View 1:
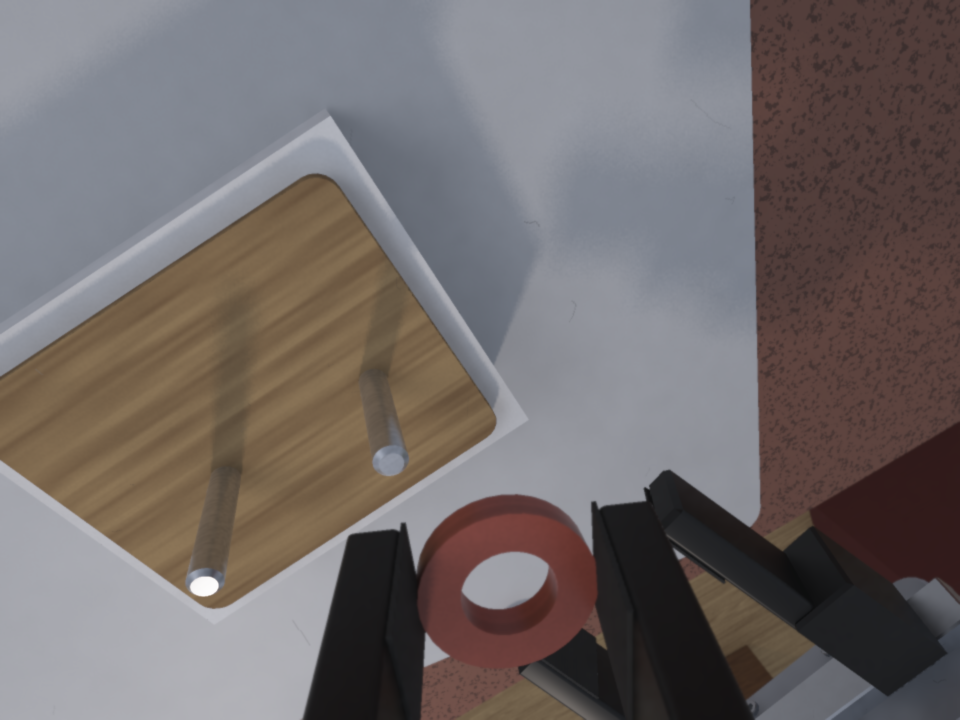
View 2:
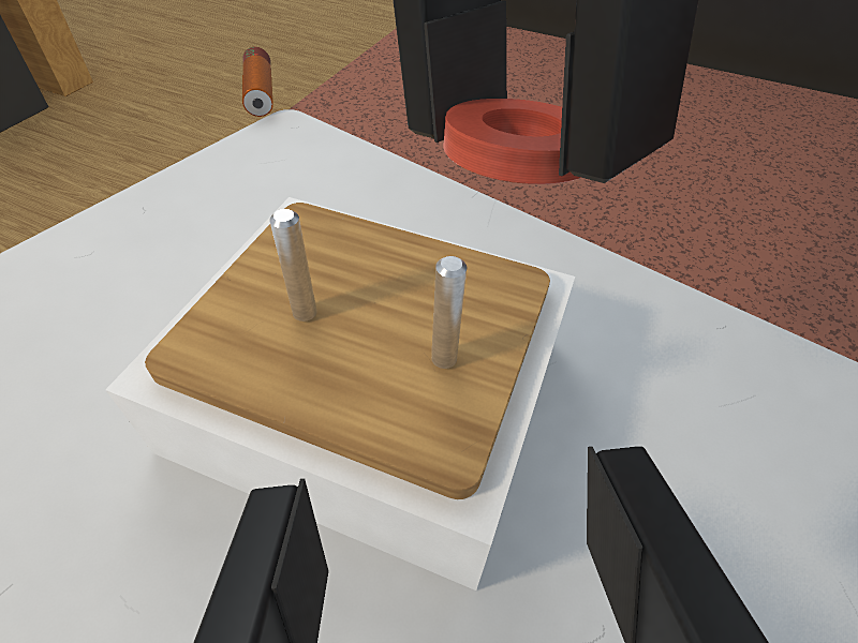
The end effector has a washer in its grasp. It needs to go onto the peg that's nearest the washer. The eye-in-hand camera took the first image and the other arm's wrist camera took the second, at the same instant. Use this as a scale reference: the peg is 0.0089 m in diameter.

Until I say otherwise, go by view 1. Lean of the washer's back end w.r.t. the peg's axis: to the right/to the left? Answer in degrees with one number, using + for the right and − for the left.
-5
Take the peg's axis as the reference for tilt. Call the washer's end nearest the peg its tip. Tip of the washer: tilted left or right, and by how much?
Right by 5°
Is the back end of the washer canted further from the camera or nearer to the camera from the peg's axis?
Nearer
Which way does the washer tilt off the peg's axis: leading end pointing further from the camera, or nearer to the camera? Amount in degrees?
Further, 10 degrees
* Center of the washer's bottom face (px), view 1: (503, 570)
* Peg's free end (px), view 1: (391, 464)
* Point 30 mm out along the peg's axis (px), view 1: (411, 551)
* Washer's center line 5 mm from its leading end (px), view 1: (508, 588)
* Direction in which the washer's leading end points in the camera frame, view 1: [-0.13, -0.29, 0.95]
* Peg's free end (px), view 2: (451, 263)
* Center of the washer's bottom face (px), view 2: (518, 153)
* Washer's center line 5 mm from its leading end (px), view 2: (522, 129)
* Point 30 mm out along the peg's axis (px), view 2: (458, 171)
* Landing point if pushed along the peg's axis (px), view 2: (495, 290)
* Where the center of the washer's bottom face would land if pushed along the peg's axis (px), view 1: (453, 446)
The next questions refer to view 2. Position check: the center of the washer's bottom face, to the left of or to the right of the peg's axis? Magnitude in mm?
Right, 12.7 mm
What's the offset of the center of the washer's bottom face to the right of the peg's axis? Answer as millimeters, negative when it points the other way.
+12.7
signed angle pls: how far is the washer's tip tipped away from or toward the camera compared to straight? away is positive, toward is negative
-11°
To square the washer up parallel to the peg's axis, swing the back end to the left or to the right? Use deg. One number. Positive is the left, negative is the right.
+1
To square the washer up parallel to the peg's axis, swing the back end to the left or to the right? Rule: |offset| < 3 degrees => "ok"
ok
